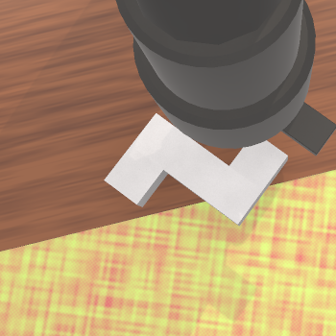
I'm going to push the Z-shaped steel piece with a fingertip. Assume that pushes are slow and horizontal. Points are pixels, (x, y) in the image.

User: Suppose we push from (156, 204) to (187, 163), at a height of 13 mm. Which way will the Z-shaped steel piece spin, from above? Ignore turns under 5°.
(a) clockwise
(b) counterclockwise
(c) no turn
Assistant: a
